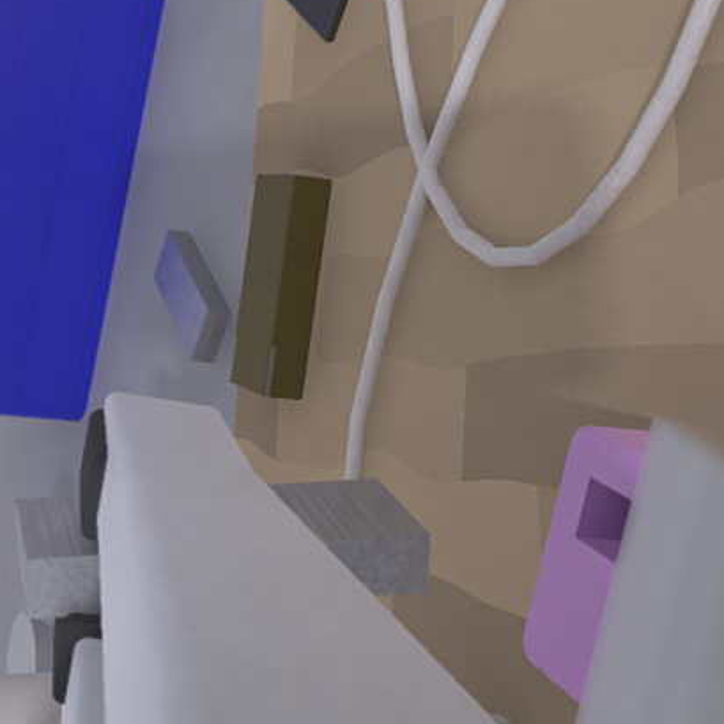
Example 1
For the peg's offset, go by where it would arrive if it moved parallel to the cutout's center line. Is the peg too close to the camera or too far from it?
Too far

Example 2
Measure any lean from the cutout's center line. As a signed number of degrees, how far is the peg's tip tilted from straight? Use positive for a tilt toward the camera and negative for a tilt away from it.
+11°

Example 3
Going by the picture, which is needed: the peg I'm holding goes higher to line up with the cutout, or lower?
higher

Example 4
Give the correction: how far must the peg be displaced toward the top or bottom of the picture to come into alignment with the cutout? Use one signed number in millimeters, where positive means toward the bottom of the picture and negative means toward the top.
-1.2 mm

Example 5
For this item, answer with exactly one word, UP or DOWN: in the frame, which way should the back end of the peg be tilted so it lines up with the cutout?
UP
